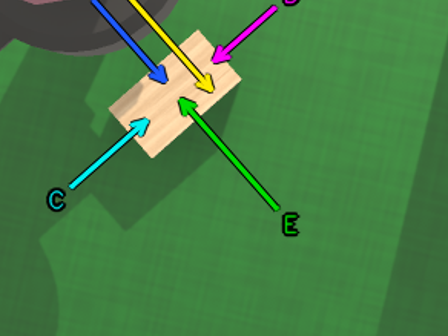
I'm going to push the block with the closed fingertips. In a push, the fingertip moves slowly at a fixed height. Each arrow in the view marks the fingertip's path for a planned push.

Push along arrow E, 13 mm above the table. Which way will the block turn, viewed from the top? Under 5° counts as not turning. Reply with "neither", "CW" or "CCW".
neither
